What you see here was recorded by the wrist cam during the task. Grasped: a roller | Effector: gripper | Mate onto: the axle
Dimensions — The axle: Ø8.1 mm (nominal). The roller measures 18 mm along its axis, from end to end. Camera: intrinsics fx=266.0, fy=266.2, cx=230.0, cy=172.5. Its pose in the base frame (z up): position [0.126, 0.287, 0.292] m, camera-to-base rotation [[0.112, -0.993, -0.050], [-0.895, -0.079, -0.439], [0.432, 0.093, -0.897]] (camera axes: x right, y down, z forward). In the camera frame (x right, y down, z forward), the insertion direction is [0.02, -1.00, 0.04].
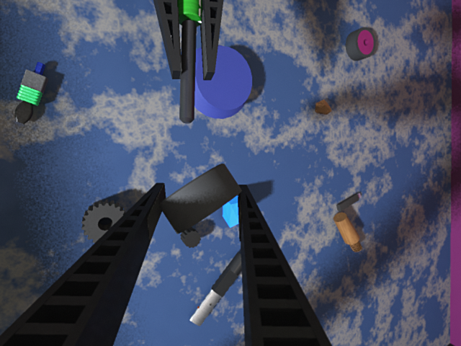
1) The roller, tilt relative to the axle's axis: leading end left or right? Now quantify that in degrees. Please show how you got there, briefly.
Leading end at (191, 183)
10 mm back along its center line: (201, 199)
If it were straight, that would be at (191, 202)
The difference has a component of 10.5 px right
At about 1.87 px/mm, that's 10.5 / 1.87 = 5.6 mm
Its back end leans asin(5.6 / 10) = 34° that way, so its leading end points left
Answer: left, 34°
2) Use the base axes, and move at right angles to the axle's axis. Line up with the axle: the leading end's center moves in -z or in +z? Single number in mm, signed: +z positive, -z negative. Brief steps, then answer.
Move right ≈ -3.6 mm, along [0.08, -0.95, 0.29]
Move away from the camera ≈ 0.6 mm, along [-0.10, -0.30, -0.95]
z: -3.6 × 0.29 + 0.6 × -0.95 = -1.6 mm
Answer: -1.6
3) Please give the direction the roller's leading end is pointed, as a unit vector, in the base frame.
[0.77, 0.55, -0.33]
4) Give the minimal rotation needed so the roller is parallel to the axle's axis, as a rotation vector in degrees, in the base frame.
[-3, -14, -31]
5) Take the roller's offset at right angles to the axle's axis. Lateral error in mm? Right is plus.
3.6 mm
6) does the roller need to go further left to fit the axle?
yes
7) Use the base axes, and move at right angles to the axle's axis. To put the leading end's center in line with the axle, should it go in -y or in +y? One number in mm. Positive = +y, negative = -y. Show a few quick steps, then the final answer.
Move right ≈ -3.6 mm, along [0.08, -0.95, 0.29]
Move away from the camera ≈ 0.6 mm, along [-0.10, -0.30, -0.95]
y: -3.6 × -0.95 + 0.6 × -0.3 = 3.2 mm
Answer: 3.2
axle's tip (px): (186, 122)
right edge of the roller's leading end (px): (223, 163)
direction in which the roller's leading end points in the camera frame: [-0.55, -0.84, 0.02]
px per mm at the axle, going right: 1.9
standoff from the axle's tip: 33.1 mm
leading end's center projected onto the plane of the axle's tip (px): (193, 122)
